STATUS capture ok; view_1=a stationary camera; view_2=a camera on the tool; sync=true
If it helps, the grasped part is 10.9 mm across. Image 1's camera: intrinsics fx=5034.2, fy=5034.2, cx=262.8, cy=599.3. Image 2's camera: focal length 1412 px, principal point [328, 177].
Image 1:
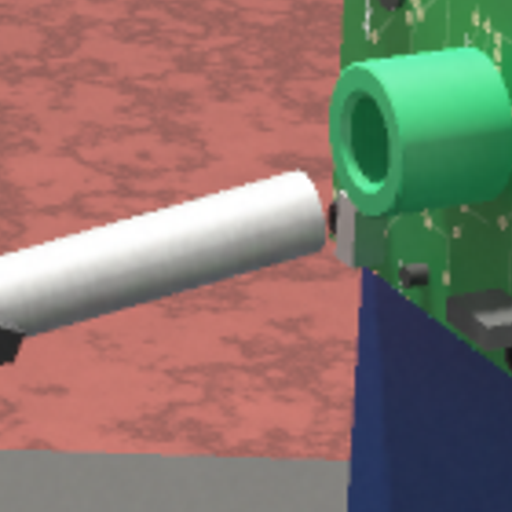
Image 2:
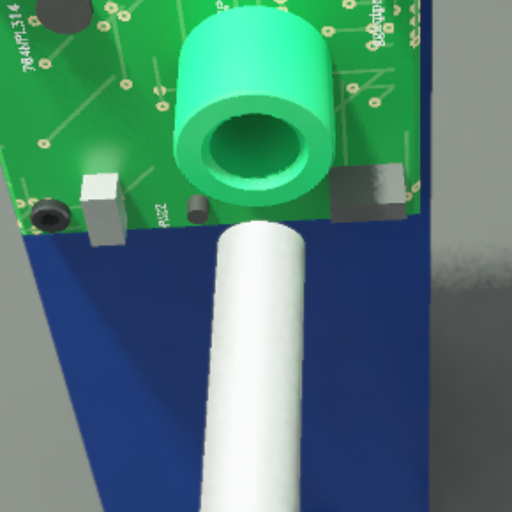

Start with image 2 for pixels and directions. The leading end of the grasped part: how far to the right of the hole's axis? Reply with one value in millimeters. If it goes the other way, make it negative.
+0.9
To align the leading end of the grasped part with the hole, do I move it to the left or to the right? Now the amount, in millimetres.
left, 0.9 mm
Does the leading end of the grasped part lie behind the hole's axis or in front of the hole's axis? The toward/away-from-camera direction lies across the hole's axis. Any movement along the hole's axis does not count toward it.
behind
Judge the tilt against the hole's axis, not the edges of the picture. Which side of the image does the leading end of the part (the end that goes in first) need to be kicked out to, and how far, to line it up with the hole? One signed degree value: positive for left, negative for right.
2°
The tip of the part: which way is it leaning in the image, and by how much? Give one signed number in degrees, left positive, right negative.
-2°
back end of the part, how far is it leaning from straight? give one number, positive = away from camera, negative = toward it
+9°
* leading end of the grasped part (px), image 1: [307, 211]
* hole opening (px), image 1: [364, 141]
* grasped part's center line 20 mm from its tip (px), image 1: [166, 252]
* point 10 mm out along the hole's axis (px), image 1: [296, 151]
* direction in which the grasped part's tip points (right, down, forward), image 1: [0.90, -0.29, 0.32]
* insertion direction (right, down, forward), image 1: [0.88, -0.17, 0.43]
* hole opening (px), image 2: [254, 152]
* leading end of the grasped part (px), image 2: [261, 245]
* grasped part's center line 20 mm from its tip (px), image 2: [255, 389]
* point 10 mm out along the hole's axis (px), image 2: [254, 210]
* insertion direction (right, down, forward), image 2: [-0.03, -0.71, 0.71]
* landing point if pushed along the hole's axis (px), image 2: [261, 199]
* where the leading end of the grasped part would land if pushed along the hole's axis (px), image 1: [361, 203]
